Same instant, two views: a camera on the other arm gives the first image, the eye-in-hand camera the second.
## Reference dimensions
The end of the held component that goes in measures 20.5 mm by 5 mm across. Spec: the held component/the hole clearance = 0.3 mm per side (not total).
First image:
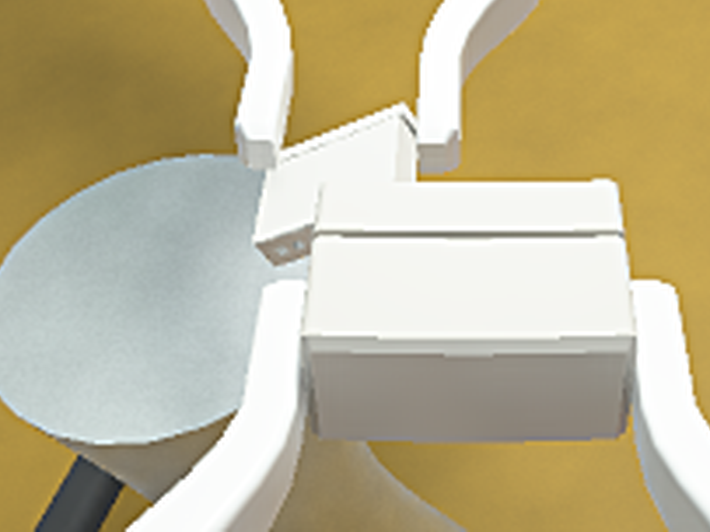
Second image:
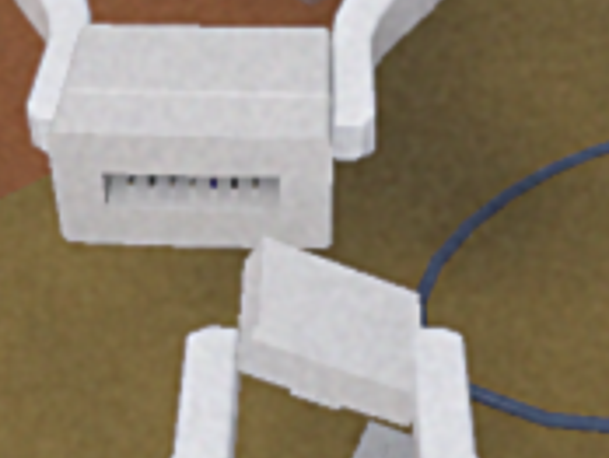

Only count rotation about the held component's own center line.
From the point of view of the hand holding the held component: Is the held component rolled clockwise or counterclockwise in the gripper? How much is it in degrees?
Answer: clockwise, 29°
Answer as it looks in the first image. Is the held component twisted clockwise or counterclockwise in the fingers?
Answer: counterclockwise
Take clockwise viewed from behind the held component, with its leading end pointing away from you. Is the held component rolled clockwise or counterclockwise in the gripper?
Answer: clockwise
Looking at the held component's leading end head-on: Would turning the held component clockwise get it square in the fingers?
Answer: yes
